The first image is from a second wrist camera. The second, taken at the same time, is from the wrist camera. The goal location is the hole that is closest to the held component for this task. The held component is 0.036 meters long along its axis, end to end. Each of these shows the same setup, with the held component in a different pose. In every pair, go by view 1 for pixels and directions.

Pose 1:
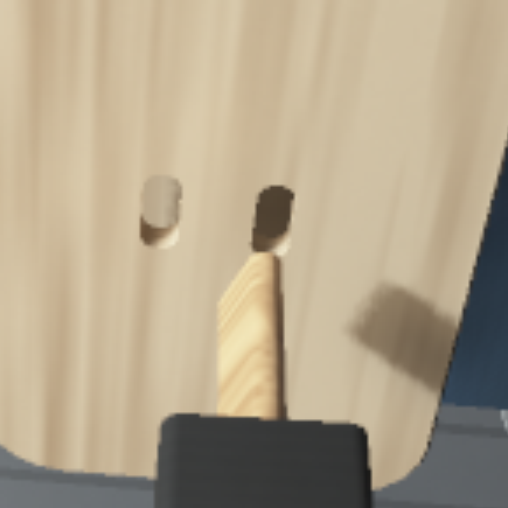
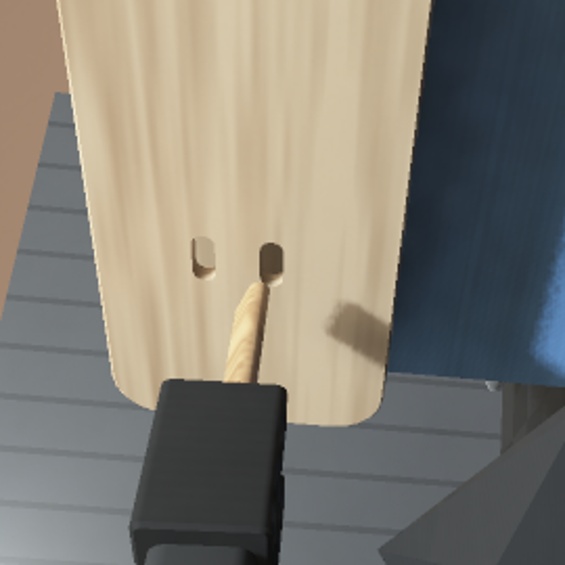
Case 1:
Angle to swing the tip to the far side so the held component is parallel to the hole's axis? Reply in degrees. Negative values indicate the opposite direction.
0
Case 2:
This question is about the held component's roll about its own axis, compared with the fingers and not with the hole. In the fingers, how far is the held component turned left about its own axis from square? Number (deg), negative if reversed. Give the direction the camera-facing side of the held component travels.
-22
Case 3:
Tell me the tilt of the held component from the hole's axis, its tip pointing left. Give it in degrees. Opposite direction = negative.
2
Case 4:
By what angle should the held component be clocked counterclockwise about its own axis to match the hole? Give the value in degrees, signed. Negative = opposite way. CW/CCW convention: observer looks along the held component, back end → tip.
22
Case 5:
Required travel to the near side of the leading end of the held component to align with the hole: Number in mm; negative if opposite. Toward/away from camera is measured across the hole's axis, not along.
0.6
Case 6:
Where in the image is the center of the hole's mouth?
[273, 222]
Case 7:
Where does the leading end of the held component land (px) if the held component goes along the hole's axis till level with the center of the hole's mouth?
[252, 227]
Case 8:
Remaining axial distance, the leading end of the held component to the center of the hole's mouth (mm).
6.9 mm

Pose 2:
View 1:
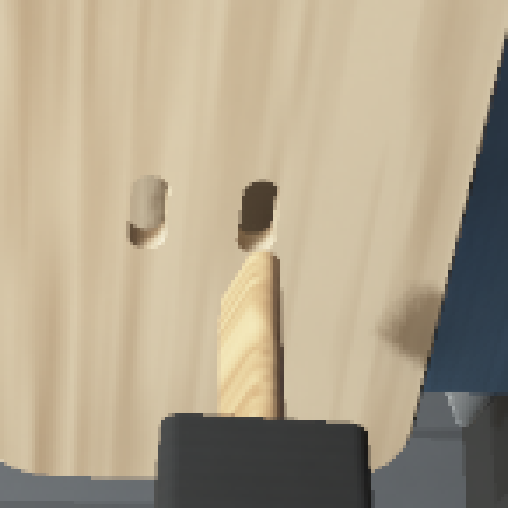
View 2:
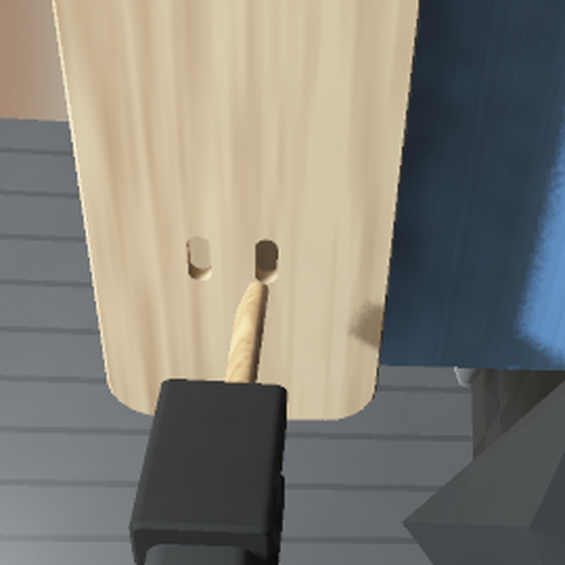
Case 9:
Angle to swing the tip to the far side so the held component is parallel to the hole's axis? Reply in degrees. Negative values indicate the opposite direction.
1
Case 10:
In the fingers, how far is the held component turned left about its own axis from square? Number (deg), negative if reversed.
-19
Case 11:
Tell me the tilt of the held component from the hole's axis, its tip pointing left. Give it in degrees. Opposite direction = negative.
-2
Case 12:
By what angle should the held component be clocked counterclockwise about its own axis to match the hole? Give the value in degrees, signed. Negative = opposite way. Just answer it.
19
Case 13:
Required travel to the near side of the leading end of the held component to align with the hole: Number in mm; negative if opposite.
-1.2
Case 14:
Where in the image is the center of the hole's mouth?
[258, 217]
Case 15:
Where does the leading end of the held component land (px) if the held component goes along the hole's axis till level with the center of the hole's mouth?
[244, 208]
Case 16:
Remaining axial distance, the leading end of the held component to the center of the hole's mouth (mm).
9.6 mm
